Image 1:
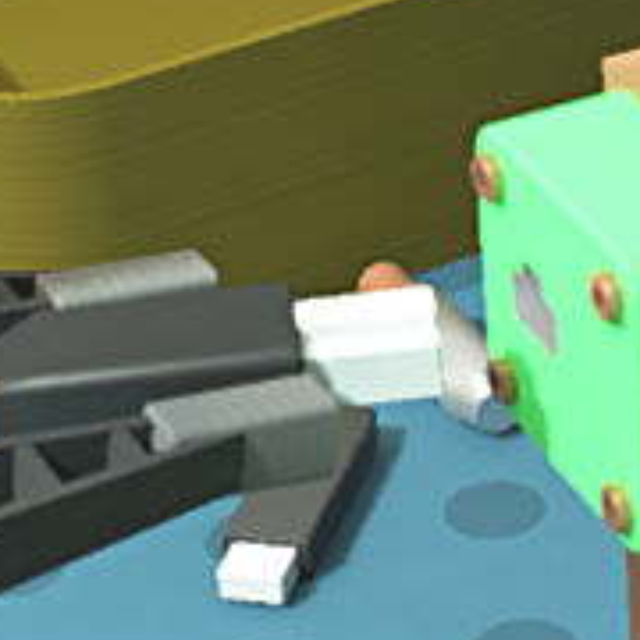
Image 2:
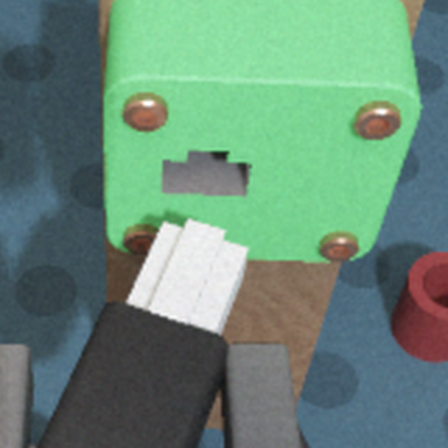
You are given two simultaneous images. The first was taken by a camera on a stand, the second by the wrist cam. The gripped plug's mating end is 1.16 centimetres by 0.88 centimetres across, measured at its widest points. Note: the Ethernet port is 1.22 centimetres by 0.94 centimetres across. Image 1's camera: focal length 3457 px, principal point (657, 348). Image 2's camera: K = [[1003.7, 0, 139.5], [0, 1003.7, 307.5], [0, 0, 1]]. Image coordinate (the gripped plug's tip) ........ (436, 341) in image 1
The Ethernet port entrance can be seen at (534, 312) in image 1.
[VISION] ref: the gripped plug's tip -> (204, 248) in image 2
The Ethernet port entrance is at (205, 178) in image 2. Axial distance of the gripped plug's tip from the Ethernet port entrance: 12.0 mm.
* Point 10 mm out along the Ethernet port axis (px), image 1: (453, 336)
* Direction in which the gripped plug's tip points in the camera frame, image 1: [0.99, -0.11, 0.11]
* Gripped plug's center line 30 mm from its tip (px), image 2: (122, 441)
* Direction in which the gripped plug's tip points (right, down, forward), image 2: [0.35, -0.79, 0.50]
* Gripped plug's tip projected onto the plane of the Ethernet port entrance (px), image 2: (204, 179)
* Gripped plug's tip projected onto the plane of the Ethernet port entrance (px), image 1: (534, 312)

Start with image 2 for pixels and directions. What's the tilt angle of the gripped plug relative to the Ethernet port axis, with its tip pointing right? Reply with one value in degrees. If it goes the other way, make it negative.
+19

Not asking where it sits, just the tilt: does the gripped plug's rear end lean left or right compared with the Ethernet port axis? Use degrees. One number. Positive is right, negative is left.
-19
